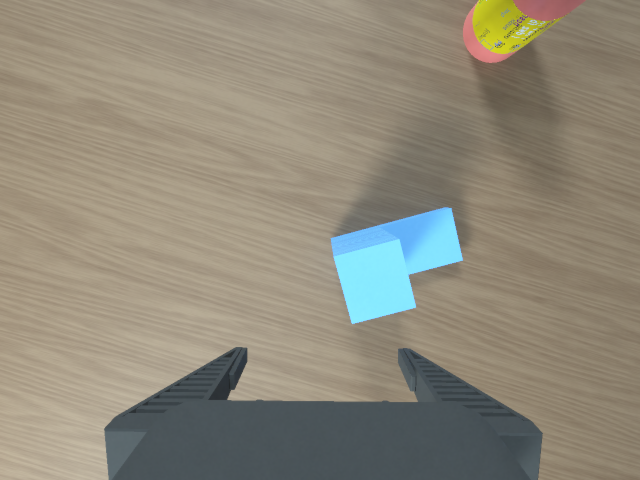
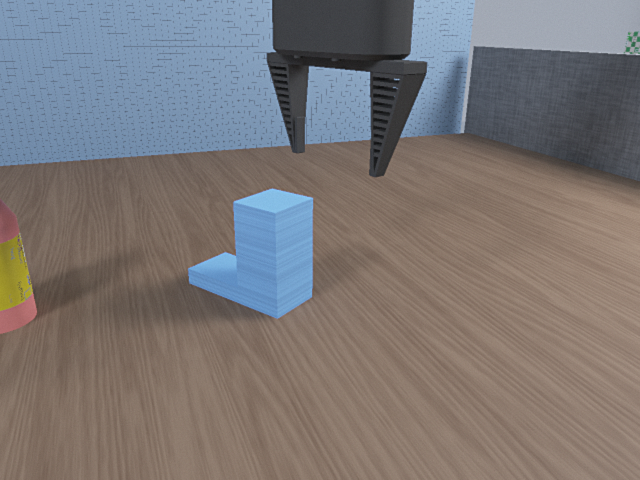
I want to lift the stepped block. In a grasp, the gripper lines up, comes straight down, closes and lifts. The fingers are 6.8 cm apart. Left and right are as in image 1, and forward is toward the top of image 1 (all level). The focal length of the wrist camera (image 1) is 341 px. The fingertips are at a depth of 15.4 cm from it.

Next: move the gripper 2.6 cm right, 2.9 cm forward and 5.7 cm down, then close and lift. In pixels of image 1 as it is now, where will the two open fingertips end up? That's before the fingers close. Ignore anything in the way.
[309, 264] and [422, 265]

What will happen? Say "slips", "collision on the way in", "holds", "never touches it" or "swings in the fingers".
holds
